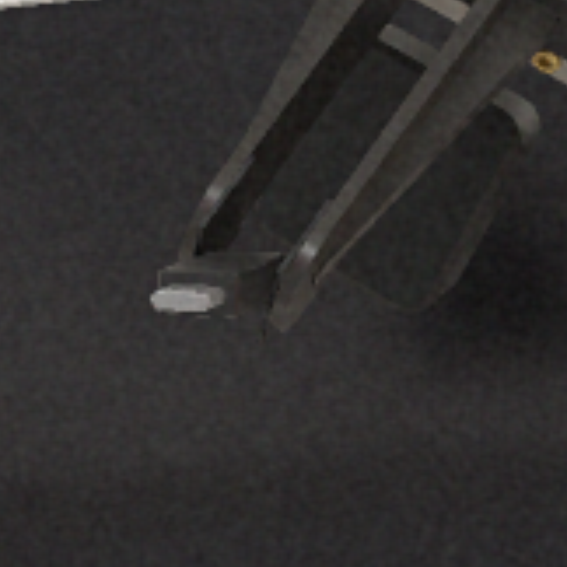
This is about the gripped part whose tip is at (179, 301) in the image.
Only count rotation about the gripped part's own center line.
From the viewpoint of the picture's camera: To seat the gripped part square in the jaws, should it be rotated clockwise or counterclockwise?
Clockwise

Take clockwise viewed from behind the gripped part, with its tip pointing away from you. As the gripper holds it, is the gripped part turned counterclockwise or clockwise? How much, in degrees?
27.6 degrees clockwise

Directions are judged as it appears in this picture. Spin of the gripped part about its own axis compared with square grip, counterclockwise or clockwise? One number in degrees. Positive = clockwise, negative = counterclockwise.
-27.6

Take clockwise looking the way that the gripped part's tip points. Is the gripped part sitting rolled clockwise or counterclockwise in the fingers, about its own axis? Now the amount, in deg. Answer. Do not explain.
27.6 degrees clockwise
